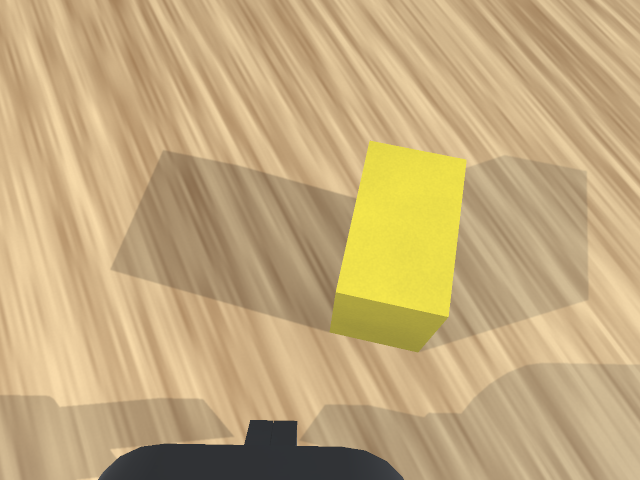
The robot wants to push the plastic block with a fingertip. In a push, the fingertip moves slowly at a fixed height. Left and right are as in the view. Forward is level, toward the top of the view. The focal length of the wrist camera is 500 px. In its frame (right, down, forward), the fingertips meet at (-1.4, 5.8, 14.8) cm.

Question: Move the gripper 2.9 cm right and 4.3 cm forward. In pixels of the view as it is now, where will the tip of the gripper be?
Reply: (364, 300)

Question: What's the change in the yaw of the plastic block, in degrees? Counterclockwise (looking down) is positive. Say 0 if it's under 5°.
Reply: 0

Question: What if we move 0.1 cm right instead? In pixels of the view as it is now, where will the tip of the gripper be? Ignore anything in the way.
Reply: (275, 436)
